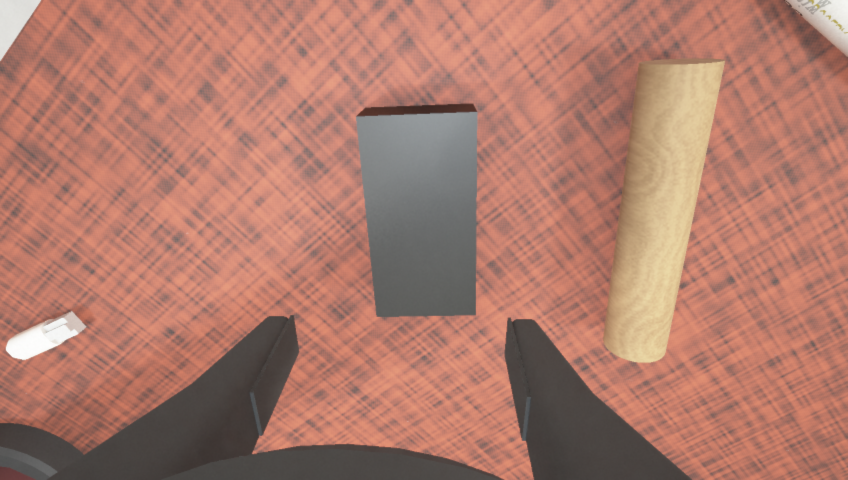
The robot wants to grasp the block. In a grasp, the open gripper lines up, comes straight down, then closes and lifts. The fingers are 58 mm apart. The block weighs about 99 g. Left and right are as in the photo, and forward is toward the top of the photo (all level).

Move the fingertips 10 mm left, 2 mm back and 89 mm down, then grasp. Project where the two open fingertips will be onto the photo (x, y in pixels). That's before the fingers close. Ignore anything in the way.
[331, 220] and [457, 221]

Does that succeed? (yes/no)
no

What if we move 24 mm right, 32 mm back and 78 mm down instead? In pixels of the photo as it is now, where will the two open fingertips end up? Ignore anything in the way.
[404, 288] and [529, 290]

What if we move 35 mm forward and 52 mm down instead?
[327, 161] and [493, 161]
